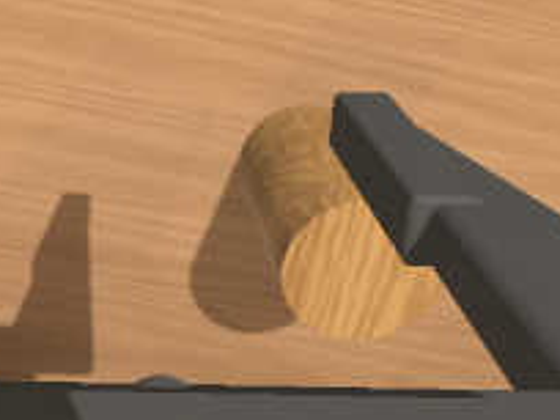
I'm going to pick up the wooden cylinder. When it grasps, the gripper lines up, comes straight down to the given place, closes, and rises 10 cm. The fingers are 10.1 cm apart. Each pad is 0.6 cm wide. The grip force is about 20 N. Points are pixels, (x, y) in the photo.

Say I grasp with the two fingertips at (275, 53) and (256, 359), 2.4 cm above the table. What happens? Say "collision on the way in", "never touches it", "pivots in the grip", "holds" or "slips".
slips
